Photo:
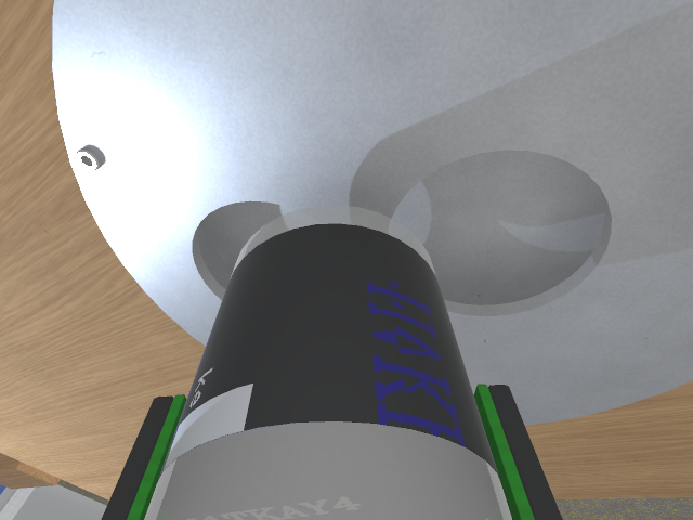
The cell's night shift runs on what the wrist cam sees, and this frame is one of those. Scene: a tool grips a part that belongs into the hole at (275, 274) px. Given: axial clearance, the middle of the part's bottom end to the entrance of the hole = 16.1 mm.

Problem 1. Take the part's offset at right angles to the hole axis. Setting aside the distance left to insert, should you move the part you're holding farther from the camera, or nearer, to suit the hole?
Farther
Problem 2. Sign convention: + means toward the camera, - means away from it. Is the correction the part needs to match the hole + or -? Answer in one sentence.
The correction is -.
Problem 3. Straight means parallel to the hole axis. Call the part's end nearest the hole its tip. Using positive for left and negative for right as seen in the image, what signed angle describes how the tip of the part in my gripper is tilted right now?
8°
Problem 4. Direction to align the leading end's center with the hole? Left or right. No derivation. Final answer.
left
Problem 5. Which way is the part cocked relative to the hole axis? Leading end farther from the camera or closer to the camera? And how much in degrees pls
7° farther
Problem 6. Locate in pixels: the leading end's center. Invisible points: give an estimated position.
[334, 287]
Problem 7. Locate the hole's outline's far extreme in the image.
[261, 322]
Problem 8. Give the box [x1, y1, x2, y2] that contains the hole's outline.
[192, 201, 359, 329]
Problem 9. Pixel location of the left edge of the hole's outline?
[192, 245]
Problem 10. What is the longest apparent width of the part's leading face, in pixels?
182
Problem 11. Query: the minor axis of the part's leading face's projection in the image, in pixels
137
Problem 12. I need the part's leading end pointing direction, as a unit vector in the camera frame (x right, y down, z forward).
[-0.01, -0.61, 0.79]
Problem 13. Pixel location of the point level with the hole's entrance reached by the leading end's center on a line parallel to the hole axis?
[345, 249]
